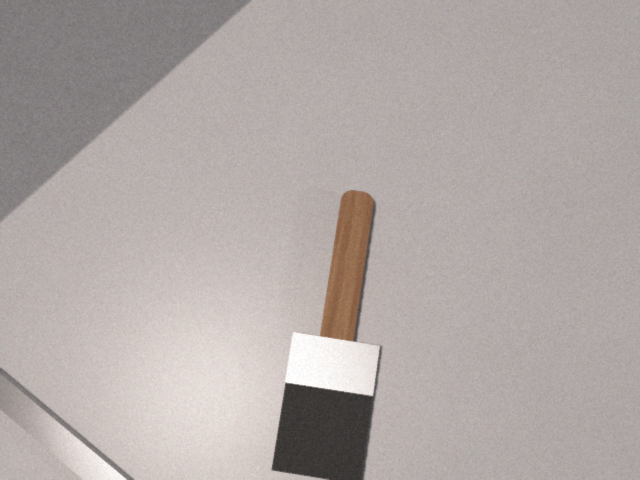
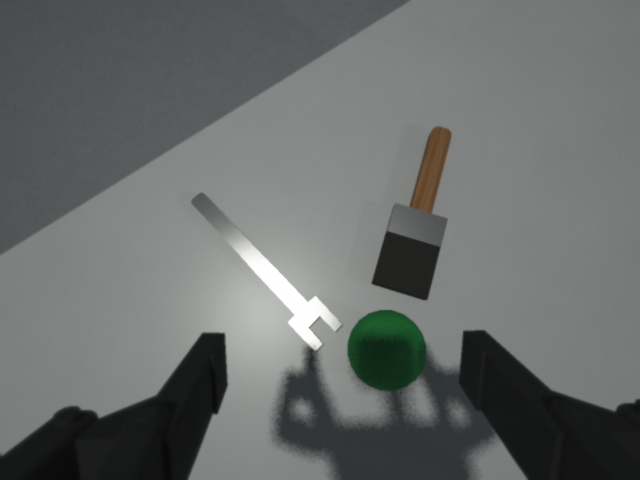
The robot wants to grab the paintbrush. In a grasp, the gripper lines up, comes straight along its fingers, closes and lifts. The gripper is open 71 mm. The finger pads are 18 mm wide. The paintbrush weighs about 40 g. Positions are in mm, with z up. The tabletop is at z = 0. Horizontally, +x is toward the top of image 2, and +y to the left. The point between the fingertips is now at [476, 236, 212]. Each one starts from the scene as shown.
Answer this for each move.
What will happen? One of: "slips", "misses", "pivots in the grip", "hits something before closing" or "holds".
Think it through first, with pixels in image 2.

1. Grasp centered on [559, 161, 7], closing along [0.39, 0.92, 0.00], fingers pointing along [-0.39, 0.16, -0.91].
Open fingertips: [372, 223] and [451, 255]
Their height above the table: 7 mm
Way in: clear.
The fingers overlap it by 11 mm from their tips.
Width at the pads: 47 mm
Once gripped, the pads press on it about 5° from head-on.
Weight: about 40 g
Center of mass: [417, 221]
The pads can hold that.
Answer: holds

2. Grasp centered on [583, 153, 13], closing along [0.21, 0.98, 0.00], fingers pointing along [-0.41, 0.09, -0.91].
Open fingertips: [380, 202] and [462, 219]
Their height above the table: 13 mm
Way in: clear.
The fingers overlap it by 3 mm from their tips.
Width at the pads: 33 mm
Once gripped, the pads press on it about 10° from head-on.
Weight: about 40 g
Center of mass: [417, 221]
The pads can hold that.
Answer: holds

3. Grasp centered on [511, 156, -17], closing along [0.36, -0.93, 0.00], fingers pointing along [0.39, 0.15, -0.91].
Open fingertips: [376, 313] and [450, 284]
Their height above the table: -17 mm
Way in: a finger hits the ball at [404, 362].
Answer: hits something before closing

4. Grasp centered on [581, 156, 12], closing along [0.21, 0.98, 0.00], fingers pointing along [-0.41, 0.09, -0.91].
Open fingertips: [377, 204] and [459, 221]
Their height above the table: 12 mm
Way in: clear.
The fingers overlap it by 4 mm from their tips.
Width at the pads: 45 mm
Once gripped, the pads press on it about 5° from head-on.
Weight: about 40 g
Center of mass: [417, 221]
The pads can hold that.
Answer: holds

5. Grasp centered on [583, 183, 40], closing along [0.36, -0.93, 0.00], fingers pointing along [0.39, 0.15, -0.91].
Open fingertips: [350, 216] and [433, 186]
Their height above the table: 40 mm
Way in: clear.
Between the pads: nothing. They close 25 mm short of it.
Answer: misses
